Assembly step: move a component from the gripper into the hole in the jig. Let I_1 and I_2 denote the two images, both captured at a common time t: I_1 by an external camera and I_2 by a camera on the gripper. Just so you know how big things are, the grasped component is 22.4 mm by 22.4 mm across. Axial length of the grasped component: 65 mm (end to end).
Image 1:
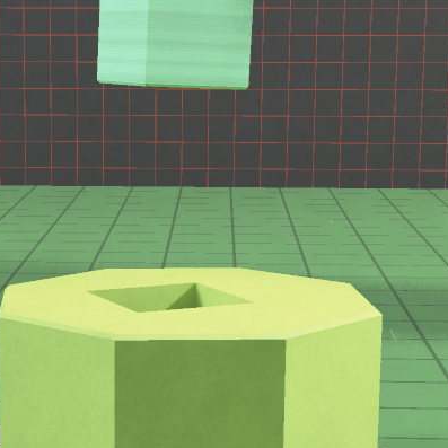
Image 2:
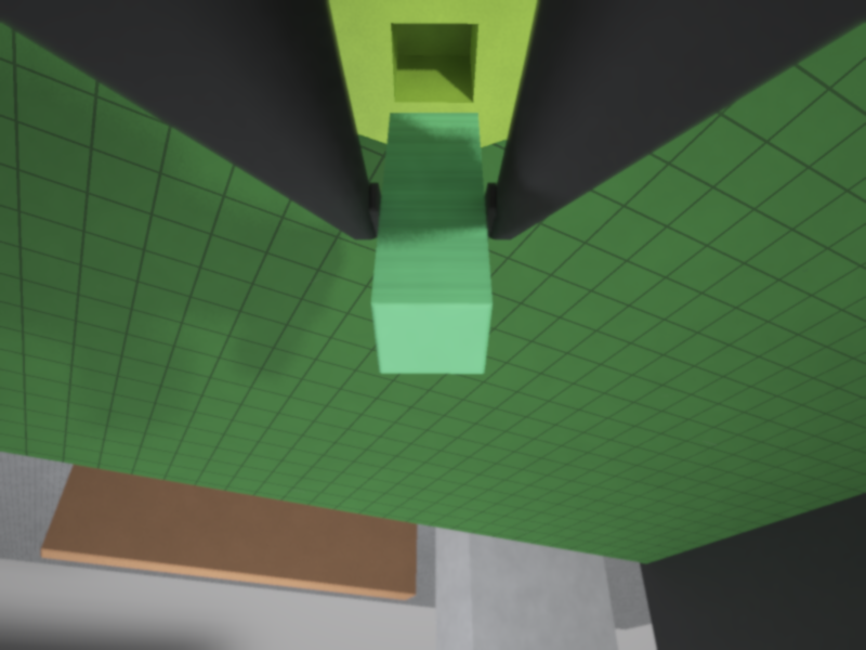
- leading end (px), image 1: (171, 86)
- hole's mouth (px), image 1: (168, 296)
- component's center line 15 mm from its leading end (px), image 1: (174, 9)
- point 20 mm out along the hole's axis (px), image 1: (169, 199)
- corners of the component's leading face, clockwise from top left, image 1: (100, 82), (194, 86), (244, 89), (146, 86)
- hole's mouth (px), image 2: (434, 65)
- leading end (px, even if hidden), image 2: (433, 149)
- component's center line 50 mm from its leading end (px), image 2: (432, 285)
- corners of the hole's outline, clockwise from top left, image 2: (390, 22), (478, 23), (473, 102), (394, 102)
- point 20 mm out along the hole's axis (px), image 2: (434, 102)
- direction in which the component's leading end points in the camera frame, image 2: [0.01, -0.77, 0.63]
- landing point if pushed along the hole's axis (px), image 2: (433, 64)
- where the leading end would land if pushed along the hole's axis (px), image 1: (169, 296)

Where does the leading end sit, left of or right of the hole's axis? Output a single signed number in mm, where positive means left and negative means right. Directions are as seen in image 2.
0.2

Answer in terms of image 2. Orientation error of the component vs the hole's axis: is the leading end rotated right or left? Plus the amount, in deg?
0°

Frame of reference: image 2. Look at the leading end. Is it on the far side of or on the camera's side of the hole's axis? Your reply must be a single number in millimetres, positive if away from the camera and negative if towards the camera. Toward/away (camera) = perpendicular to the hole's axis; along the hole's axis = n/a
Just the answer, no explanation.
-0.3

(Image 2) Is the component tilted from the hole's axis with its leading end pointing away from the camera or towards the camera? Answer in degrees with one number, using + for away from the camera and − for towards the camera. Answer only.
3

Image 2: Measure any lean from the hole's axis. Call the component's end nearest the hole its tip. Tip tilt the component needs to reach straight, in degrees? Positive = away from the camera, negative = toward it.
-3°

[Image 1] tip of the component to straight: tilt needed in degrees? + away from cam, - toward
+2°
